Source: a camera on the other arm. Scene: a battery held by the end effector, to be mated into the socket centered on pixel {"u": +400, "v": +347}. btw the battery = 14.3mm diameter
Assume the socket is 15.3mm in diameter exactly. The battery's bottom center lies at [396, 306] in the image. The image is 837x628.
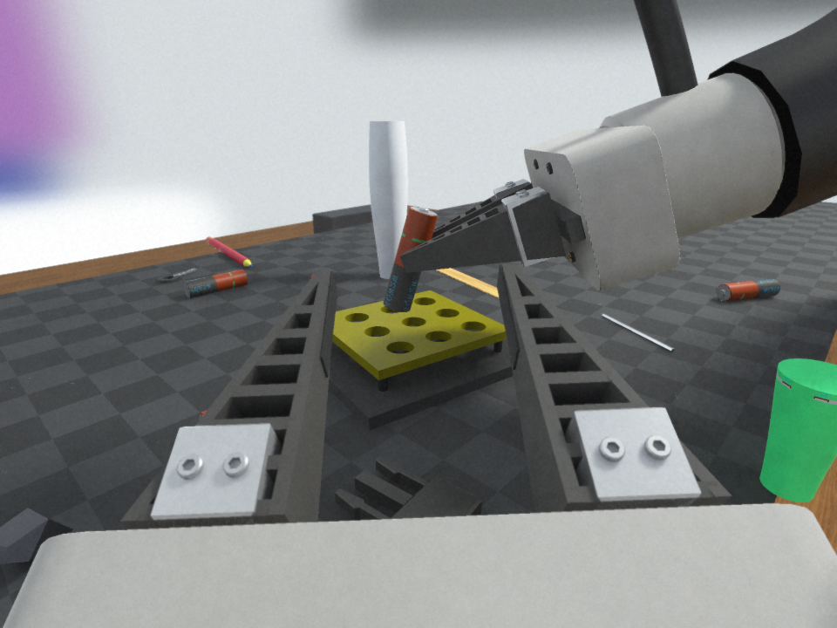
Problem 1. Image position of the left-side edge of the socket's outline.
[386, 347]
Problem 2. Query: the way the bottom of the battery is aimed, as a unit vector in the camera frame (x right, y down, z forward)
[-0.27, 0.90, 0.34]
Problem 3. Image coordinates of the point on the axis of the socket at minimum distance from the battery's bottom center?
[399, 300]
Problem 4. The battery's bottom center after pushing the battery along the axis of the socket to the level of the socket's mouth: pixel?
[397, 355]
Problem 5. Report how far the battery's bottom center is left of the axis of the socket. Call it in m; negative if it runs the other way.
0.0016
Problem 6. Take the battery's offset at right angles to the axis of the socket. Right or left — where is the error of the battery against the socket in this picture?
Left
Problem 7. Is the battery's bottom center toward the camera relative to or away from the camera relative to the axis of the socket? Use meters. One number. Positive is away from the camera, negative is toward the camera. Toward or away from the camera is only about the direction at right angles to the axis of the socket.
-0.0096
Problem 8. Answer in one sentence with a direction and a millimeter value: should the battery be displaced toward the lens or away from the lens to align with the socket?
It should be displaced 9.6 mm away from the lens.
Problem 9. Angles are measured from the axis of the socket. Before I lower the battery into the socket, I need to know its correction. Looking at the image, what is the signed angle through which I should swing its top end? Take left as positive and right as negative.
16°
